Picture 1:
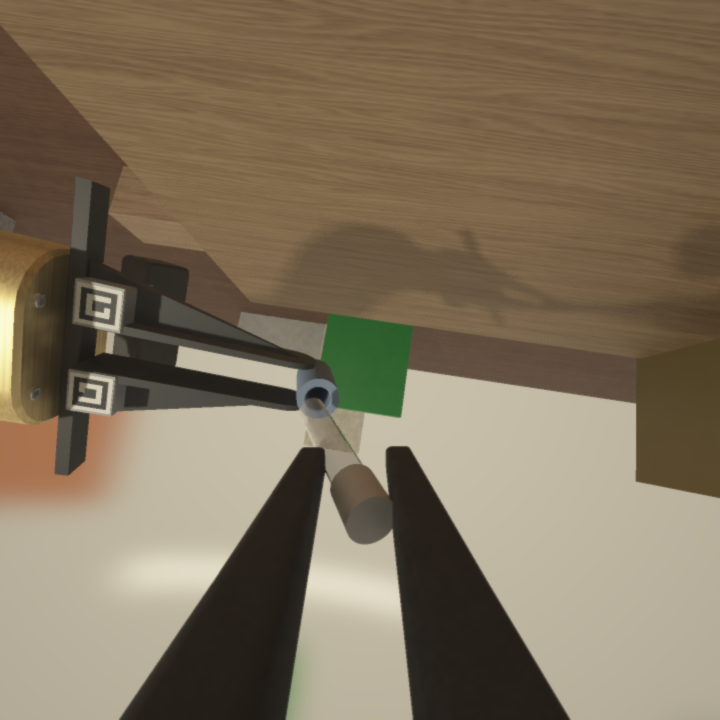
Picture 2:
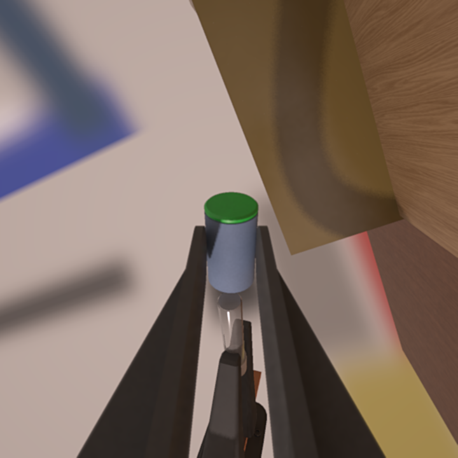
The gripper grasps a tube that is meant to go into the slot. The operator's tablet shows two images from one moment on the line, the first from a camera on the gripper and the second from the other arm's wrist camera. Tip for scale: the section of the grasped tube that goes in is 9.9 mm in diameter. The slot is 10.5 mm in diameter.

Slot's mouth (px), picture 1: (318, 399)
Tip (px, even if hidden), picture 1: (311, 409)
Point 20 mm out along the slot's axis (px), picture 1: (321, 419)
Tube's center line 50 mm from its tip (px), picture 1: (351, 482)
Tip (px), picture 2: (229, 300)
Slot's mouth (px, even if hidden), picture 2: (231, 275)
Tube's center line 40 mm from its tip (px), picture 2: (233, 345)
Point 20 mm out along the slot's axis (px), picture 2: (231, 310)
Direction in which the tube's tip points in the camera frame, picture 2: [-0.05, -0.72, -0.69]
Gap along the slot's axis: 10.3 mm
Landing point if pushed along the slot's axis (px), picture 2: (229, 281)
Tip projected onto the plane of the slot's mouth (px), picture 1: (310, 399)
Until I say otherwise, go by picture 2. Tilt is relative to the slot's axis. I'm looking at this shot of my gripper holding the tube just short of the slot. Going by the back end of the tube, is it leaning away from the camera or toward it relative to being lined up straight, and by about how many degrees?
Away from the camera, 9°
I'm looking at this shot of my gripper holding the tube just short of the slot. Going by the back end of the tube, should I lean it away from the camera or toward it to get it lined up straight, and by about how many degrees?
Toward the camera, 9°
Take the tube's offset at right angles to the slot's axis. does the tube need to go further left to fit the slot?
no
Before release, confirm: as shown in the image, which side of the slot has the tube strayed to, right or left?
Left
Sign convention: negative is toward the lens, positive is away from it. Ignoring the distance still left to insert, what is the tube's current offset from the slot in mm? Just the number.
-3.1
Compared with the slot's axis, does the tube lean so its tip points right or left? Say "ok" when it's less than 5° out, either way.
ok
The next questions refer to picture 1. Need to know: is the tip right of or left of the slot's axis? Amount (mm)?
Left, 3.2 mm
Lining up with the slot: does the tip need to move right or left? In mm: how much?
Right, 3.2 mm
